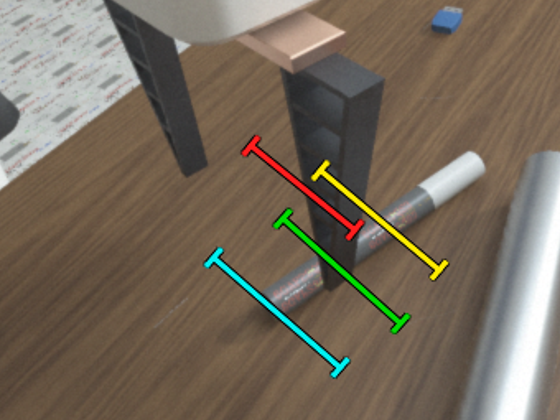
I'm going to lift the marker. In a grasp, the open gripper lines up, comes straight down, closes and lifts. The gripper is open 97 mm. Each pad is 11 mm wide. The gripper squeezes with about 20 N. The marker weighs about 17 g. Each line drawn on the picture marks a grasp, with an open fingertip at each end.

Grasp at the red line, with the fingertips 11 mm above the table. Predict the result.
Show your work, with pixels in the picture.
Open fingertips: [250, 145] and [354, 229]
Way in: a finger hits the marker at [367, 222].
Answer: A finger hits the marker on the way in.
